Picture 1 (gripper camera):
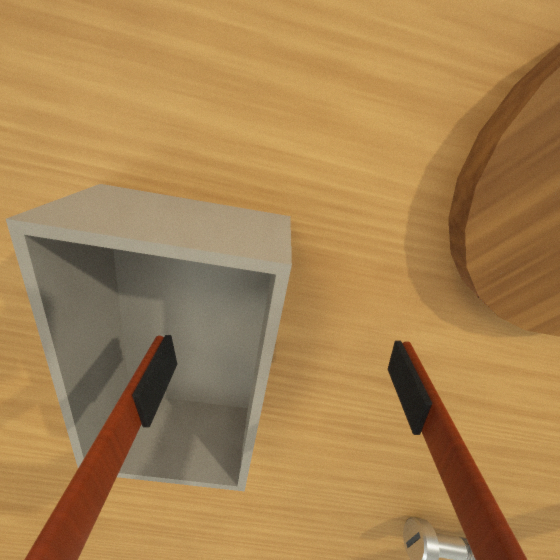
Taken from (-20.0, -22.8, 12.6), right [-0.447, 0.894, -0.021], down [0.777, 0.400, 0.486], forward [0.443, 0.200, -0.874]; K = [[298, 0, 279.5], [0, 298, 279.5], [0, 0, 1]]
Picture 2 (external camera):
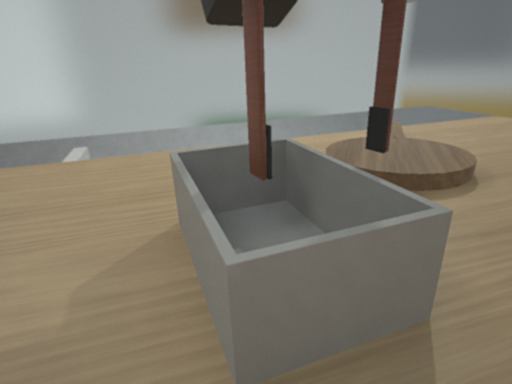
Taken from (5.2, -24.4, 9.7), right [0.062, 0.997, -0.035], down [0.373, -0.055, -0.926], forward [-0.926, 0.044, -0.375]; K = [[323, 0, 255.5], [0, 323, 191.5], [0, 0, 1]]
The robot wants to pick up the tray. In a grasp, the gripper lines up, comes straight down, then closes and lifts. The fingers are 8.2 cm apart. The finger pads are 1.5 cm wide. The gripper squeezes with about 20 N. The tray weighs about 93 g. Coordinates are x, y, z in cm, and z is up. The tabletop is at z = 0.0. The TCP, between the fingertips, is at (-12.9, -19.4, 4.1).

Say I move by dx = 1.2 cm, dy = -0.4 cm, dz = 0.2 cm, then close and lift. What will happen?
It's held firmly, and lifts cleanly.

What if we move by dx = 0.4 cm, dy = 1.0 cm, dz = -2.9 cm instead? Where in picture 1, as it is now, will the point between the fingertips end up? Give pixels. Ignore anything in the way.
(296, 323)

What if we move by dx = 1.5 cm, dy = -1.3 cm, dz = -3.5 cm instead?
(247, 314)

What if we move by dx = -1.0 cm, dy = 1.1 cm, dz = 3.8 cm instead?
(332, 441)
